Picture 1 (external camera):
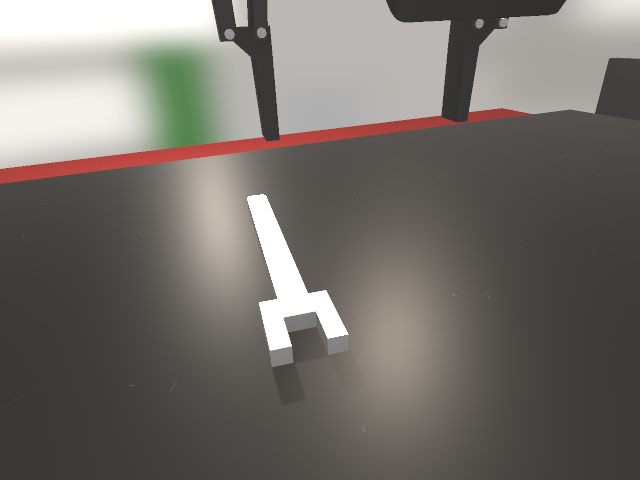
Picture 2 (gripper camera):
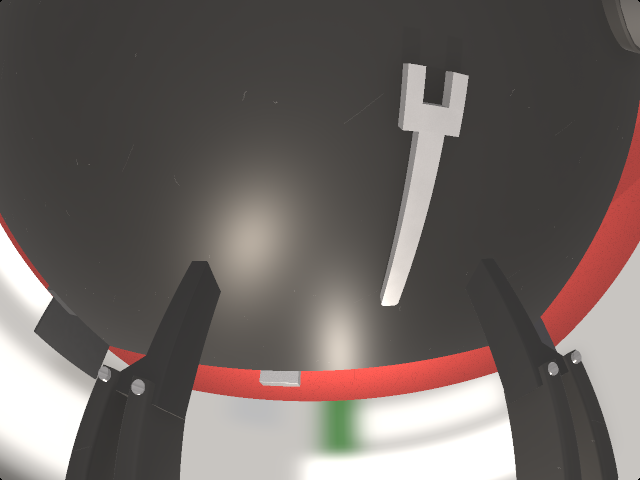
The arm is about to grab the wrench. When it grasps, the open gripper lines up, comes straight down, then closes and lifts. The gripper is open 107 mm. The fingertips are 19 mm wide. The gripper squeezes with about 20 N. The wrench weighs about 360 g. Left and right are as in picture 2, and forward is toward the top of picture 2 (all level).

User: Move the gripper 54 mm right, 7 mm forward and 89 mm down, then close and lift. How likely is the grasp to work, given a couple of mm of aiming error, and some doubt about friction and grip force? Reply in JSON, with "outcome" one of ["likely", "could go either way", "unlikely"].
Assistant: {"outcome": "likely"}

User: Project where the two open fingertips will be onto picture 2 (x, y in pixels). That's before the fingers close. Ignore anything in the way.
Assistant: (339, 167) and (479, 176)

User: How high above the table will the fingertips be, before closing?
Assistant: 5 mm
